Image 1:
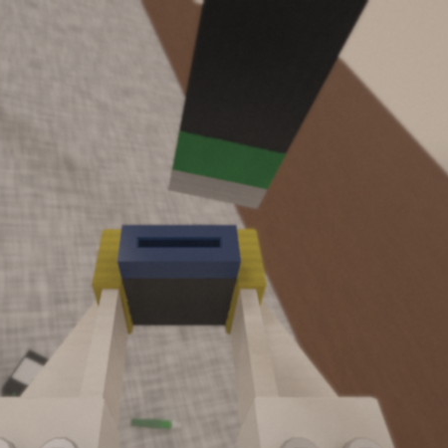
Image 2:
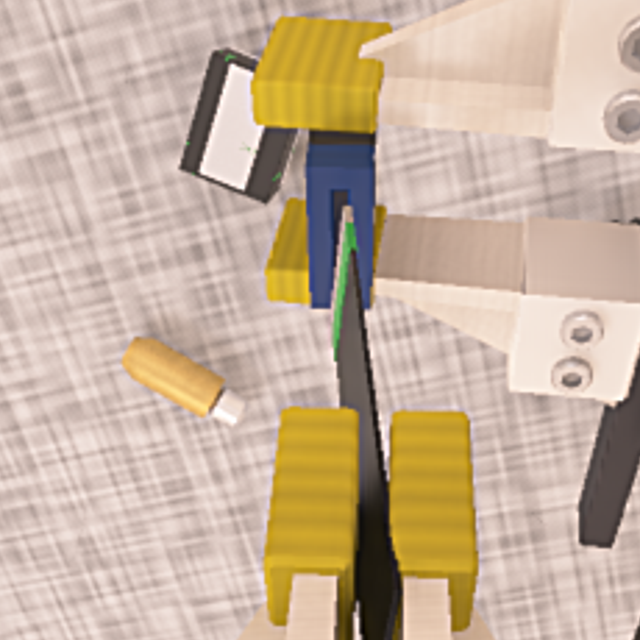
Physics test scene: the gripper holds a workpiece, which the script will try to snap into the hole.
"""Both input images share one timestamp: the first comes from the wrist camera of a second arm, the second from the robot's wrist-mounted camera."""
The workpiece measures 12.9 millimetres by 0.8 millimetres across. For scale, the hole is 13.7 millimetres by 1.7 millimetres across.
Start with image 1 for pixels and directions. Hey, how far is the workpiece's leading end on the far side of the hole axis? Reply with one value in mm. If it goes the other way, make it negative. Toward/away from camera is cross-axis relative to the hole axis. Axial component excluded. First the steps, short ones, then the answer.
Image 1: tip at x=213, y=197, hole at x=179, y=242
Image 2: tip at x=340, y=262, hole at x=340, y=243
Let g be the gap along the axis, d the offset away from image 1's camera, and s the offset to the right in image 1
s ≈ 4.8 mm
In image 1 it looks 6.3 mm out along the axis: 0.63 g + 0.78 d - 0.05 s = 6.3
In image 2 it looks 0.2 mm across the axis (right is positive): -1.0 d = 0.2
Solving: g = 10.6 mm, d = -0.2 mm
So: -0.2
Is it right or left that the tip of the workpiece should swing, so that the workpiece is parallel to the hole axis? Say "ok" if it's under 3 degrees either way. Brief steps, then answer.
Tip at x=213, y=197
20 mm back along its center line: x=264, y=54
If it were straight, that would be at x=229, y=41
The difference has a component of 34.1 px right
At about 10.8 px/mm, that's 34.1 / 10.8 = 3.2 mm
Its tail end leans asin(3.2 / 20) = 9° that way, so its tip points left
So: Right
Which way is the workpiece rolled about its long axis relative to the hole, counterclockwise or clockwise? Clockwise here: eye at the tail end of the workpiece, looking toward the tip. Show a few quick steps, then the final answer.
Across its tip, its midline runs from x=168, y=188 to x=257, y=206
Matched to the hole, that would run from x=167, y=192 to x=256, y=202
So it's rolled about 7° clockwise
So: Clockwise
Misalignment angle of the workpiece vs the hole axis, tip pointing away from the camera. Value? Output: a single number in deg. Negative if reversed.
5
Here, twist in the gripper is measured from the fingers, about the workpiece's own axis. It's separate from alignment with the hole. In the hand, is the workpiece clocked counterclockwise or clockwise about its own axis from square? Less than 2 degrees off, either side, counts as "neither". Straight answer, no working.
Clockwise
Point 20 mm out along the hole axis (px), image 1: x=179, y=137
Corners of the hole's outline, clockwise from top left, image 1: x=138, y=238, x=220, y=238, x=220, y=246, x=137, y=246
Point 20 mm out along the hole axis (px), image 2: x=332, y=351
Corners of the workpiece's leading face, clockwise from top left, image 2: x=343, y=205, x=351, y=206, x=337, y=314, x=330, y=313
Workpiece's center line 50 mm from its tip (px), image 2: x=375, y=585
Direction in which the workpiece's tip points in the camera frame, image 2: [-0.07, -0.64, 0.76]
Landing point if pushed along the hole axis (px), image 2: x=344, y=208
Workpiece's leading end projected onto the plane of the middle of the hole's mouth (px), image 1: x=207, y=244
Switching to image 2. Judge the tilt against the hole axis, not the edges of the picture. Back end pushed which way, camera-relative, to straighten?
Away from the camera.
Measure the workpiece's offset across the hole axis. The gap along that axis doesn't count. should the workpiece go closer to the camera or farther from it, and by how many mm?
farther from the camera, 4.8 mm
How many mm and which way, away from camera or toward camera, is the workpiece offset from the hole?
4.8 mm toward the camera.
